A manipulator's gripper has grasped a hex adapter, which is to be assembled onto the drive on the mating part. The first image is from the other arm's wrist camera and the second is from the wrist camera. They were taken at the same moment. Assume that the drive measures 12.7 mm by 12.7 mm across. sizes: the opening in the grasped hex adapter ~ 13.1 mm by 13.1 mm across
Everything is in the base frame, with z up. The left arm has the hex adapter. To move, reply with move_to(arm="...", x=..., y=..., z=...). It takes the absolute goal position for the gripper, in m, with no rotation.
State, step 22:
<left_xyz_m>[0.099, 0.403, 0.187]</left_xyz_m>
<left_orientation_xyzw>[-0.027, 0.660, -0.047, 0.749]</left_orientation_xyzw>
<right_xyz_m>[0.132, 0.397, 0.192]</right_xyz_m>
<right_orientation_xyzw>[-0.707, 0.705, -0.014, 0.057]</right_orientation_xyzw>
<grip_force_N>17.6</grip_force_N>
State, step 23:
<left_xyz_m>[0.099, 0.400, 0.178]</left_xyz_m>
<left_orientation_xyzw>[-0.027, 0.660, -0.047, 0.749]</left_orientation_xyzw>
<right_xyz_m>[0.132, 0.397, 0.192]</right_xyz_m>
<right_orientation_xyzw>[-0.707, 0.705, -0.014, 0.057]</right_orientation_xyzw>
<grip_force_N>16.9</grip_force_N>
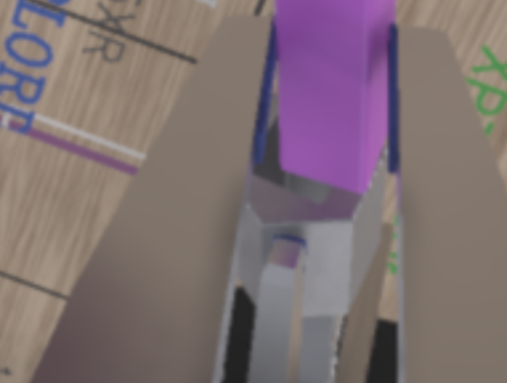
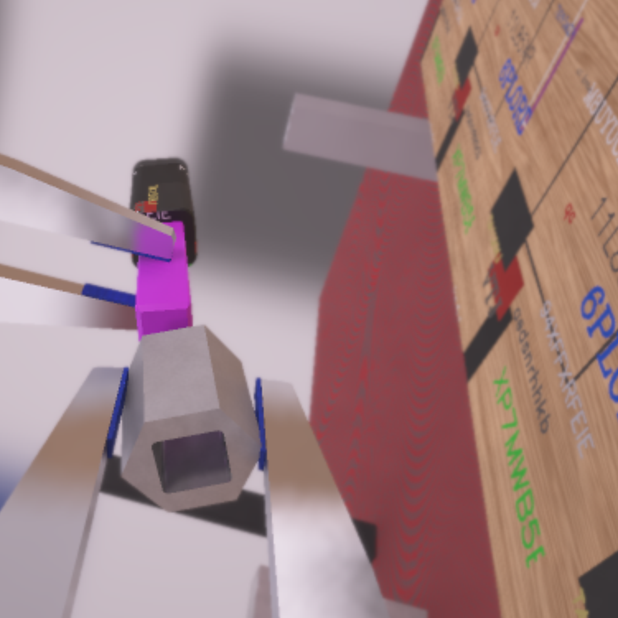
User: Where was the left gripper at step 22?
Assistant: [0.099, 0.403, 0.187]
